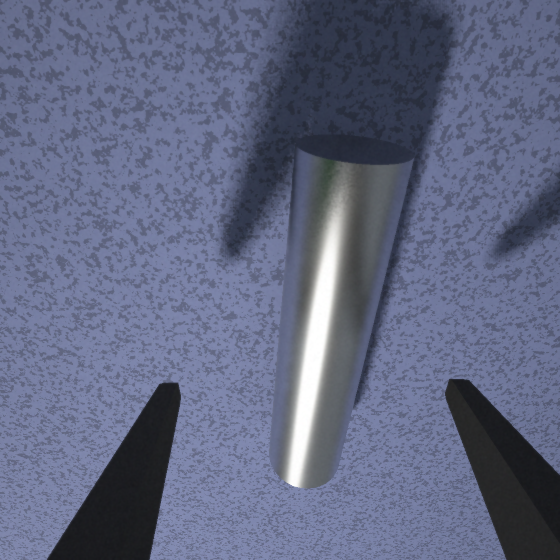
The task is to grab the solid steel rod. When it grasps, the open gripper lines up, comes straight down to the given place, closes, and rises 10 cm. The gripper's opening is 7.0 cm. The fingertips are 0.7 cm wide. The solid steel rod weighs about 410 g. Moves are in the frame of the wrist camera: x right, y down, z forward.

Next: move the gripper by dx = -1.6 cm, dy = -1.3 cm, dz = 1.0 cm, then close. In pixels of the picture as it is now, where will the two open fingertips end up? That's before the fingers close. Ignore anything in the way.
(131, 332) and (374, 329)

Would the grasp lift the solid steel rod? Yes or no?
Yes
